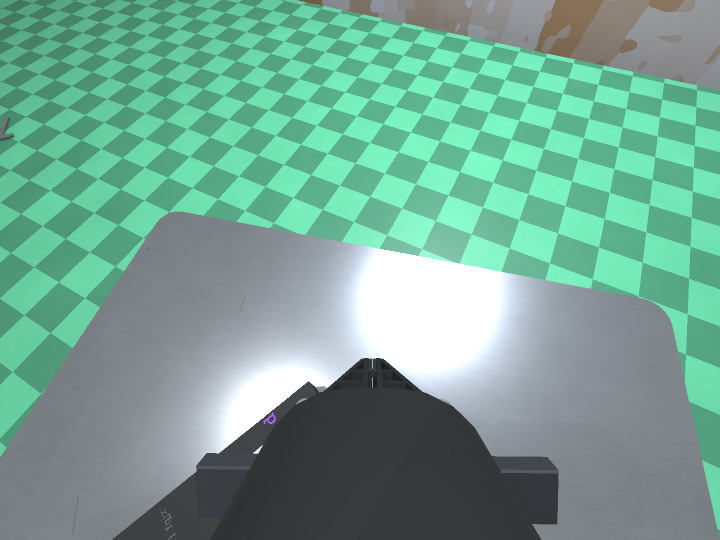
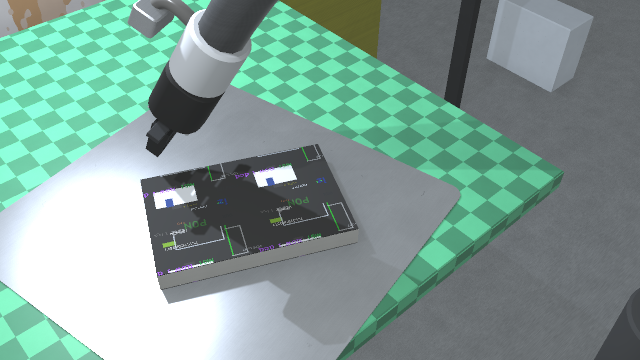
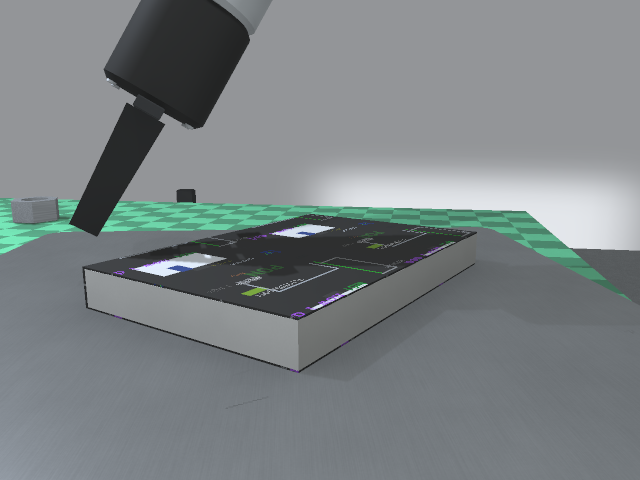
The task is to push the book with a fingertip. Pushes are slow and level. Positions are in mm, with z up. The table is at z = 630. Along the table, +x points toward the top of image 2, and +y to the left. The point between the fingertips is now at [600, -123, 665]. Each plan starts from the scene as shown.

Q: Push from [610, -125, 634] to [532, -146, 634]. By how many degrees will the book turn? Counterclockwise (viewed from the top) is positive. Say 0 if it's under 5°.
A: 25

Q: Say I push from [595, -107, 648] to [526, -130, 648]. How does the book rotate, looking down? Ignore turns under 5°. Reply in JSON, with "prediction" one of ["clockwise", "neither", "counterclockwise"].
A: {"prediction": "counterclockwise"}

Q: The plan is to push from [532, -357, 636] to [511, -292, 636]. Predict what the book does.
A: It slides, and turns clockwise by about 10° (seen from above).
